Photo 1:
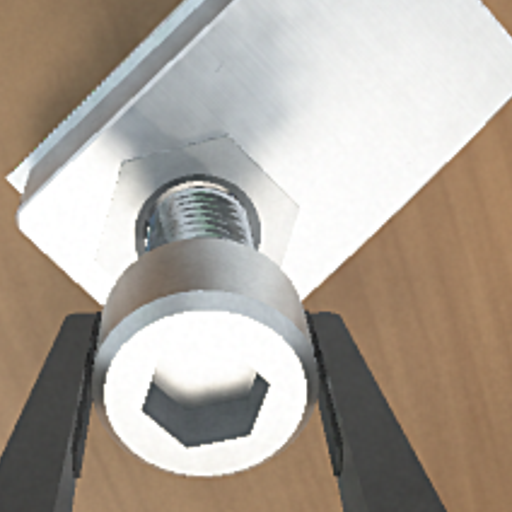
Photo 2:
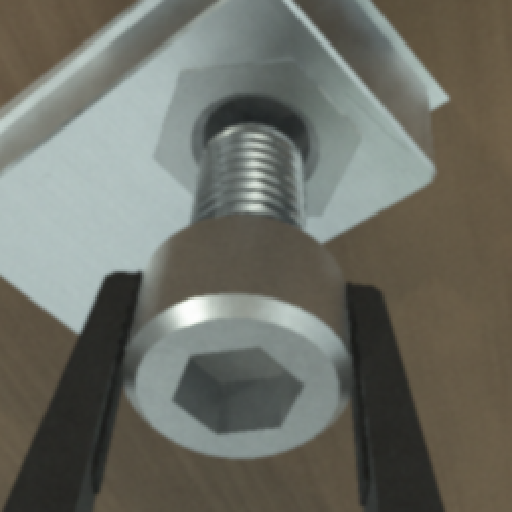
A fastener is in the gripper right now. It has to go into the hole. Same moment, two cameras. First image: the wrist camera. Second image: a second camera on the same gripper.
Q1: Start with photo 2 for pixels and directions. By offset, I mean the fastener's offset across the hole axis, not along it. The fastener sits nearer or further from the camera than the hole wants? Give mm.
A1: Further, 1.8 mm.
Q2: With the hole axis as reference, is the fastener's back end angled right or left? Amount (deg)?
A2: Right, 4°
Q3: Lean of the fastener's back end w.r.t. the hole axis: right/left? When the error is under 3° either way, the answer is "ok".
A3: Right
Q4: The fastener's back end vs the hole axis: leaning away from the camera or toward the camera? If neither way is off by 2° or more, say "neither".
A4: Toward
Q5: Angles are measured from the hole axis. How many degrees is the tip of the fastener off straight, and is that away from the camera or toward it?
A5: 5°, away from the camera
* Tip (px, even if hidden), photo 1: (199, 233)
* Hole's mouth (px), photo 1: (197, 235)
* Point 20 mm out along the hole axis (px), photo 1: (208, 273)
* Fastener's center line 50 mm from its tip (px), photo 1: (204, 374)
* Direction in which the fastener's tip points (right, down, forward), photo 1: [0.00, -0.21, 0.98]
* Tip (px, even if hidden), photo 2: (252, 166)
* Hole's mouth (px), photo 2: (255, 148)
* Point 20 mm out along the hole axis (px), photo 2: (241, 215)
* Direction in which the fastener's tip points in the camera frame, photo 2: [0.01, -0.57, 0.82]
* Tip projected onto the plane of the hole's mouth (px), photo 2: (254, 156)
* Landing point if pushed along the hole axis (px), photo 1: (198, 227)
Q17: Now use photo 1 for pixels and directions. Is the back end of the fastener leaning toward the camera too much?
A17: No
